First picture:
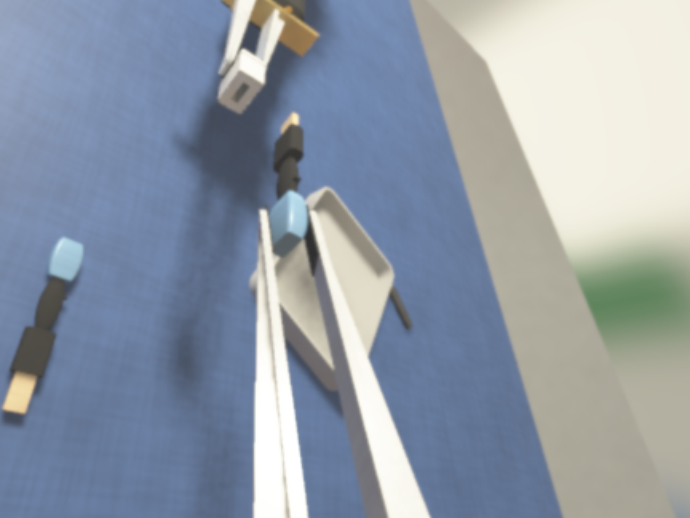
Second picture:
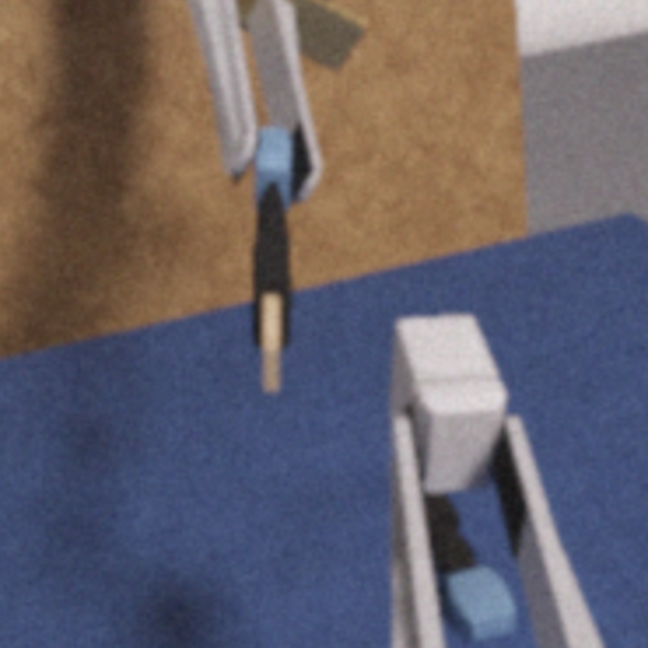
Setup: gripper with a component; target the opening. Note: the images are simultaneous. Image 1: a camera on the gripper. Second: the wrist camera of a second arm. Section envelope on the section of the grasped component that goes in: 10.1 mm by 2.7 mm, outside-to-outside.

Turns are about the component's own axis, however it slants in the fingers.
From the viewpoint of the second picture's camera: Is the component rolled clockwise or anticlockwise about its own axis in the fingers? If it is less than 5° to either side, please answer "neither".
anticlockwise
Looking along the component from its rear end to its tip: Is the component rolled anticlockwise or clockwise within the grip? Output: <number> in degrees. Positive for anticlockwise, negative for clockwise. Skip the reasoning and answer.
-29
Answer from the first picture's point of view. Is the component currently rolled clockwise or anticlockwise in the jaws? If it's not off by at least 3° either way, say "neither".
clockwise
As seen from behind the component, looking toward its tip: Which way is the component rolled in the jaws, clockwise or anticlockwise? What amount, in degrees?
29° clockwise
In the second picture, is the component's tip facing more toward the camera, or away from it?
toward
